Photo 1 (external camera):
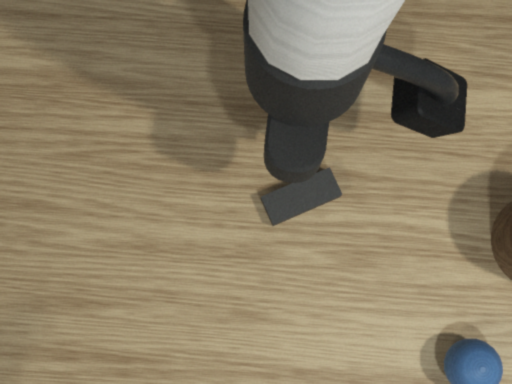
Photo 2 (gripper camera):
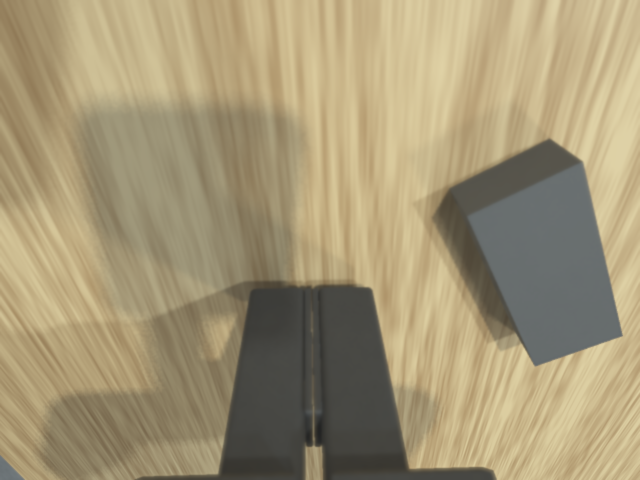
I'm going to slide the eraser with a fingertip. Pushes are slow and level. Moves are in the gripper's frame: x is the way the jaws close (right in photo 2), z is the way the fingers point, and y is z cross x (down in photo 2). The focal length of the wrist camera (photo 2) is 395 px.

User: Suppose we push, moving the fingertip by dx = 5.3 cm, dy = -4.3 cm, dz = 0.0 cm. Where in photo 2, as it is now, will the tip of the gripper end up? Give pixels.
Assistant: (590, 131)

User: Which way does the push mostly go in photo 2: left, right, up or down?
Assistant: right

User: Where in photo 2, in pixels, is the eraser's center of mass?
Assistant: (541, 266)

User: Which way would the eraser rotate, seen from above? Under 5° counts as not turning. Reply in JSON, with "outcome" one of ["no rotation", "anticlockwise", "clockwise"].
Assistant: {"outcome": "clockwise"}

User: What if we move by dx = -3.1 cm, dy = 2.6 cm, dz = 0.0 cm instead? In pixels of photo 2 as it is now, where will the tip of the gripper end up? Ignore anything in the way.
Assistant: (202, 375)
